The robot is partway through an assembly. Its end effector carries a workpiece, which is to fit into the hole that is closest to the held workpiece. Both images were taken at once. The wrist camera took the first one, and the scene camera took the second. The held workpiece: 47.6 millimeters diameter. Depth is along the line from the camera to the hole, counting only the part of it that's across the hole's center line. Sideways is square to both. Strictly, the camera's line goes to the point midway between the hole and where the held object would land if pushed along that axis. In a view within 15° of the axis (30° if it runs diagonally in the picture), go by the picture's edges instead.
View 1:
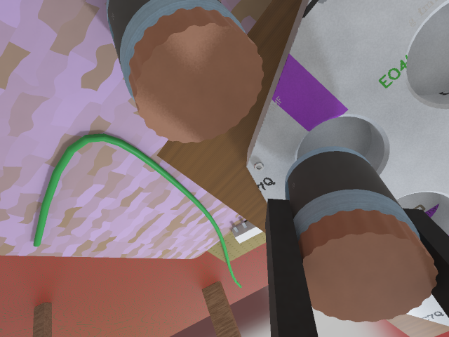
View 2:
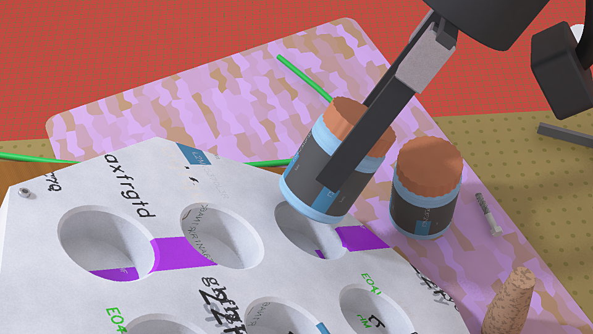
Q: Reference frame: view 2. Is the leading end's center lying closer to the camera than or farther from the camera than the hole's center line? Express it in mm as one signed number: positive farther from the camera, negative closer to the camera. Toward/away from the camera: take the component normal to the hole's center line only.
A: +7.3
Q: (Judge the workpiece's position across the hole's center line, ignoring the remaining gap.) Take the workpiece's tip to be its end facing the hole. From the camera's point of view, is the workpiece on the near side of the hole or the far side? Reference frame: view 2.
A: The far side.
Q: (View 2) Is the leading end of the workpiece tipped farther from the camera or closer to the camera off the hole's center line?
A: Closer
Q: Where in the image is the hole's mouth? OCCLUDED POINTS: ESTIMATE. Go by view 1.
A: (340,158)
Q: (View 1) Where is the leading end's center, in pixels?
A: (327,183)
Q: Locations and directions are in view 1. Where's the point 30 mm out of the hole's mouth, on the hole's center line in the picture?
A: (357,185)
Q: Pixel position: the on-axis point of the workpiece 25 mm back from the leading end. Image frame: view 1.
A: (337,210)
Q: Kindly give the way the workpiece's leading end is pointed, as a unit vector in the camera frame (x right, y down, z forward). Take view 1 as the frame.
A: [0.15, -0.47, 0.87]
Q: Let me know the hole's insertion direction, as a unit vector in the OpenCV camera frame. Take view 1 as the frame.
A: [0.11, -0.47, 0.87]
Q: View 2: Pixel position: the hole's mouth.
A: (310,229)
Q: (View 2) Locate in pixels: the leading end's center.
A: (309,200)
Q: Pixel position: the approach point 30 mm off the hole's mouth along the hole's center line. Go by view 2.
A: (334,194)
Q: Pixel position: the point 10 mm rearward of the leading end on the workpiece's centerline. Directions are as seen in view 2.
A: (317,188)
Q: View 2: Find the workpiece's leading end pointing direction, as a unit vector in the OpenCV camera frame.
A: [-0.49, 0.76, 0.42]
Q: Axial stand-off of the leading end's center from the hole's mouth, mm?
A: 12.5 mm
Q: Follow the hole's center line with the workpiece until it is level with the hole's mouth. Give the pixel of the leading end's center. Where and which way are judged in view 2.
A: (300,214)
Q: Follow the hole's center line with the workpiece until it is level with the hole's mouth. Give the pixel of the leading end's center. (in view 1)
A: (322,172)
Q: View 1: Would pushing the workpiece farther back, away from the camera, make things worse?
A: Yes
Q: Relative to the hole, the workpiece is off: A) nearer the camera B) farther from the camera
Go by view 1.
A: B
